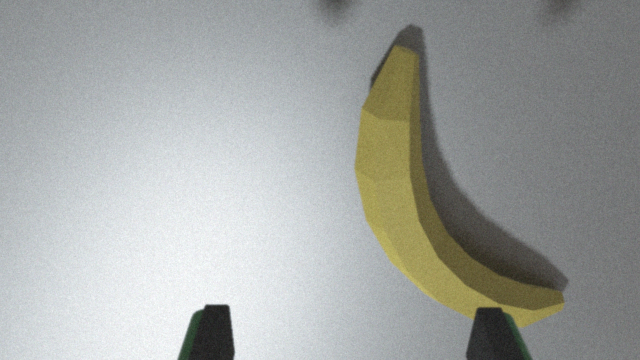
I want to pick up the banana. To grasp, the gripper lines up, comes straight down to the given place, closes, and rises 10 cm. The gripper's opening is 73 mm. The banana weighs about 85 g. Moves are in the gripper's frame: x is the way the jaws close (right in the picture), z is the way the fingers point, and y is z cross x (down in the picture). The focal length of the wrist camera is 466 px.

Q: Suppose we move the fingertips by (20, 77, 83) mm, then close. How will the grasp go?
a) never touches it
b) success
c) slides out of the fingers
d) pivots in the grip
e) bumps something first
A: e
